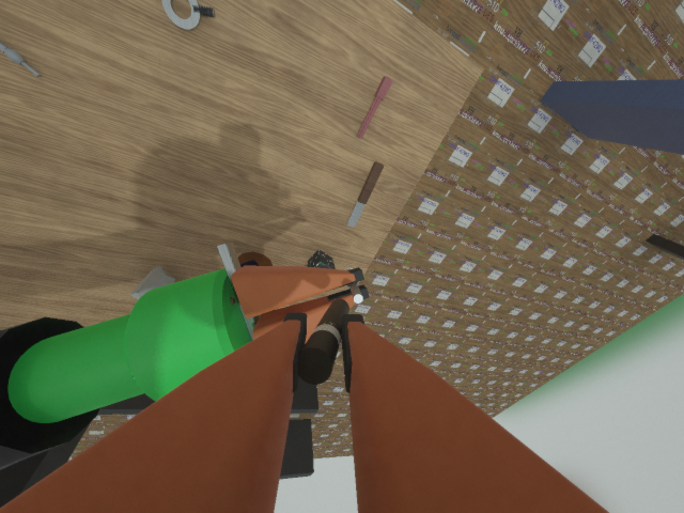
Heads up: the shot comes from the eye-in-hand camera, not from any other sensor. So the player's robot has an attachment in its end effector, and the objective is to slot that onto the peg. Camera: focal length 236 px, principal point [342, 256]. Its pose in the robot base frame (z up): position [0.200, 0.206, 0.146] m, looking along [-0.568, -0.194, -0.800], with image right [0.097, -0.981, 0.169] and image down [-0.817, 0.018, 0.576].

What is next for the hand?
Swing the attachment's back end 8 deg right and 8 deg to the far side, pivoting on its leading end. Shift the attachment 11.0 mm right and 2.7 mm to the far side. Then push it straight on.

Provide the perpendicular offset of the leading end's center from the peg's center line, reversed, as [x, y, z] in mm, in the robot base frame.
[0.8, -11.2, 1.4]

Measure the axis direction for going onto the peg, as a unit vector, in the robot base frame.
[-0.44, -0.14, -0.89]

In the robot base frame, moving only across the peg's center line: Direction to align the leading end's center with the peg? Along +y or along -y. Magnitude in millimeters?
11.2 mm -y
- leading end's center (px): [339, 308]
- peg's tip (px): [358, 298]
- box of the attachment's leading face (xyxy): [330, 298, 349, 317]
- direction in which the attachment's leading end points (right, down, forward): [0.11, -0.05, 0.99]
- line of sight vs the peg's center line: 21 deg
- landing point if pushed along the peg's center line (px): [338, 299]
